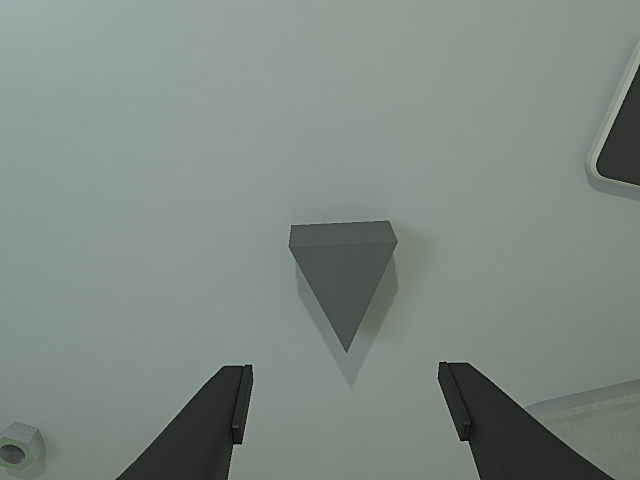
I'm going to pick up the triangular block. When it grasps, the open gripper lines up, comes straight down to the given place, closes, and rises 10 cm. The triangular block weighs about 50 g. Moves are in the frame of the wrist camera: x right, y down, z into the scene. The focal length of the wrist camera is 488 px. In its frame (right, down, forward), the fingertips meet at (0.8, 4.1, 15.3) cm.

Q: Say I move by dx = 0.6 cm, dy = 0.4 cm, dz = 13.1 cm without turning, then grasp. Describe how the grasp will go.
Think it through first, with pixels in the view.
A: Open fingertips: (294, 318) and (393, 317)
Their height above the table: 0.9 cm
Way in: clear.
The fingers overlap it by 2.2 cm from their tips.
Width at the pads: 0.9 cm
Once gripped, the pads press on it about 25° from head-on.
Weight: about 50 g
Center of mass: (342, 270), 3.4 cm horizontally from the middle of where it's gripped
The pads can hold that.
Answer: It's held firmly, and lifts cleanly.

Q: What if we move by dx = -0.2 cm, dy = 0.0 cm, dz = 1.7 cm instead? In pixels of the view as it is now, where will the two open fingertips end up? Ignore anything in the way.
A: (252, 358) and (418, 356)

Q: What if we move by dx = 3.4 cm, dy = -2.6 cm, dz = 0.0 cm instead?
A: (362, 288) and (547, 285)

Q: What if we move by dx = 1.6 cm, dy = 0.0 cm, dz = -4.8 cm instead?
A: (296, 433) and (567, 429)

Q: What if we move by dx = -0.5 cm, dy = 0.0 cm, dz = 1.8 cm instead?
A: (246, 358) and (411, 356)
